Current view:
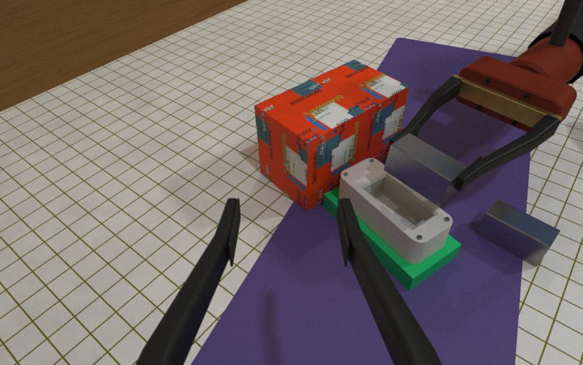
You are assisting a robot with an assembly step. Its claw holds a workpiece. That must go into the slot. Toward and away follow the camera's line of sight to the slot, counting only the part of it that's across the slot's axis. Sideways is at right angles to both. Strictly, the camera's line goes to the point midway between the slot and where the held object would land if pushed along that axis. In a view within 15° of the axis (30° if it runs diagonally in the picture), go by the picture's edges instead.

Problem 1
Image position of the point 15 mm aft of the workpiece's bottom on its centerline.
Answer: (424, 167)
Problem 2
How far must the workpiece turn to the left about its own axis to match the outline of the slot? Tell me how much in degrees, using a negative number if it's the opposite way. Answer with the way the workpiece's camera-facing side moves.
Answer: 8
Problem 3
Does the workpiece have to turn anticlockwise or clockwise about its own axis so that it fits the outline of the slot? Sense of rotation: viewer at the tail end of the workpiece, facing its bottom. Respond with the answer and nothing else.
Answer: Clockwise
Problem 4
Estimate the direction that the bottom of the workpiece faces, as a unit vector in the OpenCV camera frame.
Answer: [-0.05, 0.72, 0.70]
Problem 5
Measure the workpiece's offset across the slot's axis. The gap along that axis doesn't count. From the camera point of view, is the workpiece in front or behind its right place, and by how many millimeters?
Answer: Behind, 5.0 mm
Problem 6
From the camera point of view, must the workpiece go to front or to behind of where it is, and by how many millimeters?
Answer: To front, 5.0 mm
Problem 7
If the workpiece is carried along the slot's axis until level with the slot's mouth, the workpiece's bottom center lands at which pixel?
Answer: (413, 199)
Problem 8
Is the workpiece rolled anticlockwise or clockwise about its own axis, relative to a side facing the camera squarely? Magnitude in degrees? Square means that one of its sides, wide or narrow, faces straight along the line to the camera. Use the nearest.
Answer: 21° clockwise
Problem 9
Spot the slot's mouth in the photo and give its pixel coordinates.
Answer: (397, 199)
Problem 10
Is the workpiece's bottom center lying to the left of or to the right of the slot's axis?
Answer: Right
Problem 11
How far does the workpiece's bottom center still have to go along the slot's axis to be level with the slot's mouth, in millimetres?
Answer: 19.7 mm
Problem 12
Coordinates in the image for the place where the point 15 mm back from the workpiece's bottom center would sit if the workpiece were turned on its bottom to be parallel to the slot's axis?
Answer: (422, 167)
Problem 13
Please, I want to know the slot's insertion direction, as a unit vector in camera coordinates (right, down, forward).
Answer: [0.02, 0.72, 0.69]
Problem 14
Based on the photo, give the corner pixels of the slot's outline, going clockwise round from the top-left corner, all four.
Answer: (363, 187), (386, 174), (434, 213), (411, 228)
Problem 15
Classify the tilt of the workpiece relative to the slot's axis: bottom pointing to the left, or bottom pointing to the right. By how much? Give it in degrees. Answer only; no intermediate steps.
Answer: 4° left
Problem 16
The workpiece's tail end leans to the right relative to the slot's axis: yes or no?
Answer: Yes
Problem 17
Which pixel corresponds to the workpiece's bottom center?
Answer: (418, 181)
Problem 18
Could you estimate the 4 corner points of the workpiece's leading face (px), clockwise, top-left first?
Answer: (384, 170), (400, 159), (454, 193), (438, 206)
